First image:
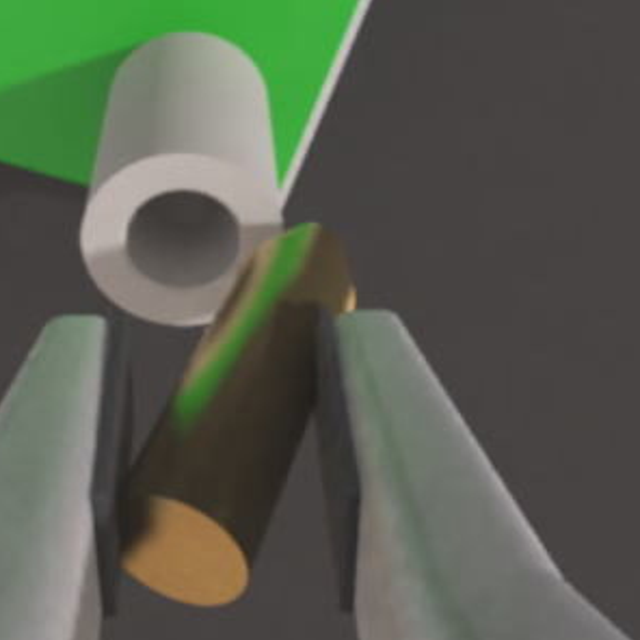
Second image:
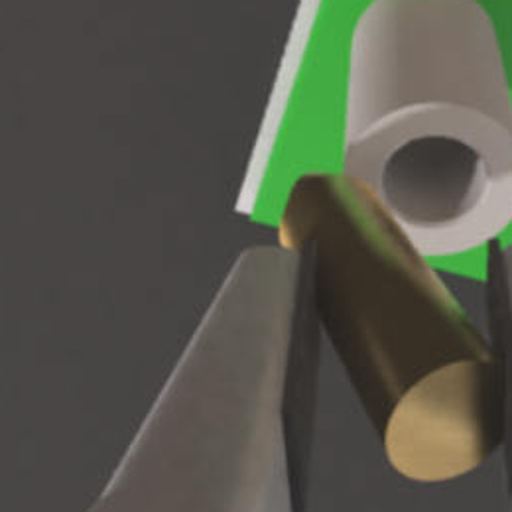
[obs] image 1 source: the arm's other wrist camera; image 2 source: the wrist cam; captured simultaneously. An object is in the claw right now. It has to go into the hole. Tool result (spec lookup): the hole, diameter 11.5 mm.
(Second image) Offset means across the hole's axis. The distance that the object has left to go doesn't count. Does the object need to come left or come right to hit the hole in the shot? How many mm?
Right, 13.2 mm

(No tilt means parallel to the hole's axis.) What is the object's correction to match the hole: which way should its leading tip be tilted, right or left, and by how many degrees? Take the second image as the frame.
Right, 20.7 degrees

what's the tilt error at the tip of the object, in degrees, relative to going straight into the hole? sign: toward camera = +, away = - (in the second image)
-6.3°

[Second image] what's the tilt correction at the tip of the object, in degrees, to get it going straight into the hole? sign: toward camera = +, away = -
+6.3°

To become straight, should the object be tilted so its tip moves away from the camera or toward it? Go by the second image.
It should be tilted so its tip moves toward the camera.

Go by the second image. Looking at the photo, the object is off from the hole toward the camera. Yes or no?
No

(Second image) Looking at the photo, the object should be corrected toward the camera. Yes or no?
Yes

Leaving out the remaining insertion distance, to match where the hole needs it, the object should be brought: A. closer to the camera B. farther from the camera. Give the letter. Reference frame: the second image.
A
